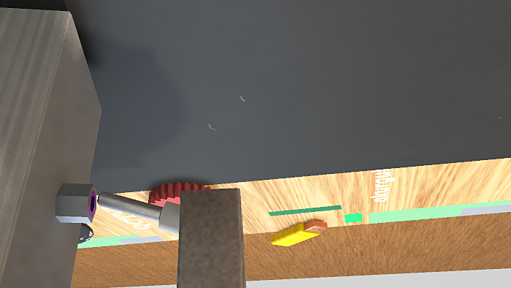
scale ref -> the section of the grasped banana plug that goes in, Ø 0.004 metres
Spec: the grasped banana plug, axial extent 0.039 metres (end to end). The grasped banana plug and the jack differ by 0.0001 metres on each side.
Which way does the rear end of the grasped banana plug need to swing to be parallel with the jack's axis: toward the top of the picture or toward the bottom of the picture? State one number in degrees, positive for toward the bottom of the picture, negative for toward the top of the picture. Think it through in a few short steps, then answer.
Tip at (99, 197)
20 mm back along its center line: (170, 217)
If it were straight, that would be at (174, 200)
The difference has a component of 16.8 px toward the bottom of the picture
At about 3.84 px/mm, that's 16.8 / 3.84 = 4.4 mm
Its rear end leans asin(4.4 / 20) = 13° that way, so its tip points toward the top of the picture
Answer: -13

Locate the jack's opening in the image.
(92, 203)

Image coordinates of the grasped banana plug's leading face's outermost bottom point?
(98, 203)

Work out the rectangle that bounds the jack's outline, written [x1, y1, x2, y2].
[90, 195, 94, 211]

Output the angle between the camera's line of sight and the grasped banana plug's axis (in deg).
69°

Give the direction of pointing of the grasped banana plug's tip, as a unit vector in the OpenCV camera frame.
[-0.96, -0.23, 0.13]

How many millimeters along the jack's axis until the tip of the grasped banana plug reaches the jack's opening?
1.7 mm

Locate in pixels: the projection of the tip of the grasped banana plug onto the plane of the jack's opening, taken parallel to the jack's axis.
(93, 197)
